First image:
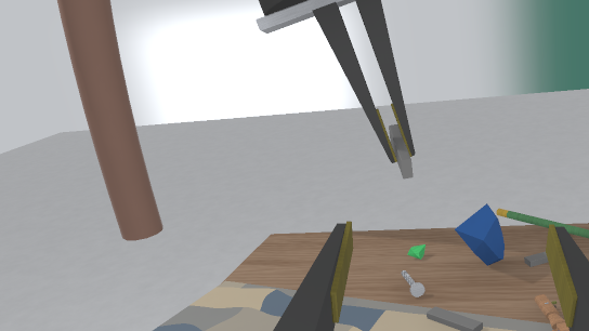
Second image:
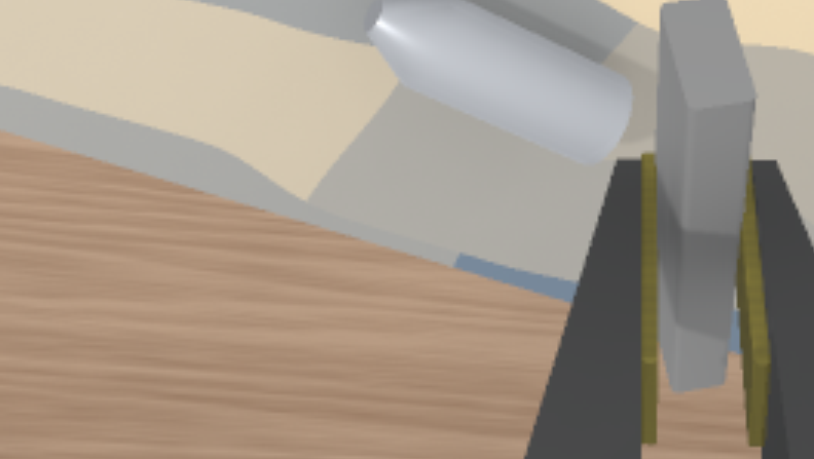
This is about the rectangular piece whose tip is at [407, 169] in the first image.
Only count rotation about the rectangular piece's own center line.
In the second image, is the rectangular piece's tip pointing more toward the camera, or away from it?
Away

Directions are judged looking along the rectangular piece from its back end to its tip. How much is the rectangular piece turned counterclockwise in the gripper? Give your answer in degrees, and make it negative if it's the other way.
12

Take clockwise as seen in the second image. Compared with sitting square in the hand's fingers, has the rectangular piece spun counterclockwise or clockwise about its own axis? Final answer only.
Counterclockwise

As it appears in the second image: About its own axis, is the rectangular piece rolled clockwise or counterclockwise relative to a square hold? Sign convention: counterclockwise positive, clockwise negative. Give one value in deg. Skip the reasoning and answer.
12
